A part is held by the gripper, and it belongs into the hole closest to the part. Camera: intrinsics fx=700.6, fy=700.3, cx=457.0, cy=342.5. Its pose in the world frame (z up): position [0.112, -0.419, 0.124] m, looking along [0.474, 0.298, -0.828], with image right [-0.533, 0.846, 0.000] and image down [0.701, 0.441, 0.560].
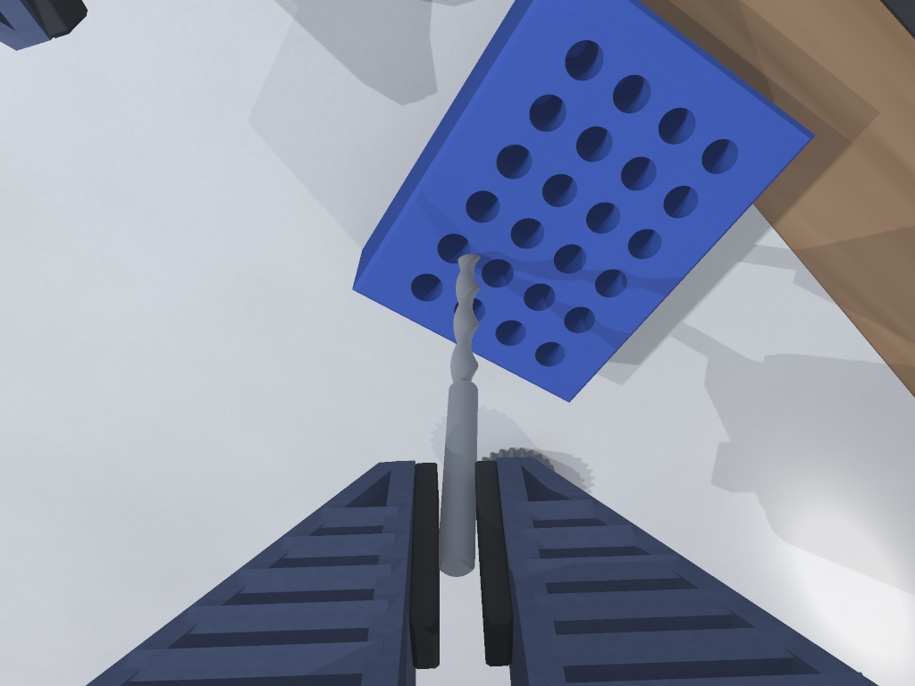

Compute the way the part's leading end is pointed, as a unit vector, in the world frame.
[-0.07, -0.01, -1.00]
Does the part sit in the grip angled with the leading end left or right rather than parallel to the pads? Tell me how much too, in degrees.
right, 4°
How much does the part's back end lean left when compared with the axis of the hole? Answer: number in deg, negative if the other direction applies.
2
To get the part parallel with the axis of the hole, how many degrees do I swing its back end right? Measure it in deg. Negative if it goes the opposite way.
2
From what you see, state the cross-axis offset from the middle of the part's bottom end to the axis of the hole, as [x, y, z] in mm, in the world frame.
[-0.1, -3.1, 0.0]
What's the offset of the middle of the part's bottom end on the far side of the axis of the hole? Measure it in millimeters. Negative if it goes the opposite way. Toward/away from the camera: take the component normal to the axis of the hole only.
1.7
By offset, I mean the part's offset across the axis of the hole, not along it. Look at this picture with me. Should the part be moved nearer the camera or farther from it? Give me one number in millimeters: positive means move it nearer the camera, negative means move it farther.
+1.7 mm
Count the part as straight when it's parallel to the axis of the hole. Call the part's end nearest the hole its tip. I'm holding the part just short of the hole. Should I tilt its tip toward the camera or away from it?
Away from the camera.
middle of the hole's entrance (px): (453, 248)
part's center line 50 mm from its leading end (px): (459, 483)
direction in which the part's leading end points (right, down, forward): [0.04, -0.61, 0.79]
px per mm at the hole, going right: 5.9
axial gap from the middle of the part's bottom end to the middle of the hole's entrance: 0.3 mm
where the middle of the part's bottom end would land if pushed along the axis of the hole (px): (469, 257)
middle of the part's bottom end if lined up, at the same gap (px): (453, 249)
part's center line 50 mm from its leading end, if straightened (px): (475, 463)
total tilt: 4°
